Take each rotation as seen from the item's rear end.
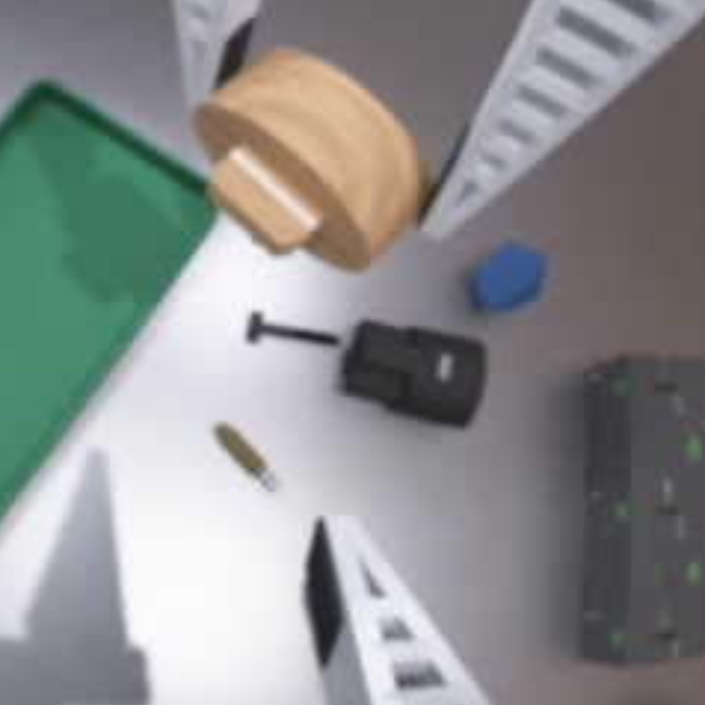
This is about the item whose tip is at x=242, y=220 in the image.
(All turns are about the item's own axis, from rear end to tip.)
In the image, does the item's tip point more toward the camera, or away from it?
toward
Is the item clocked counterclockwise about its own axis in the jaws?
yes
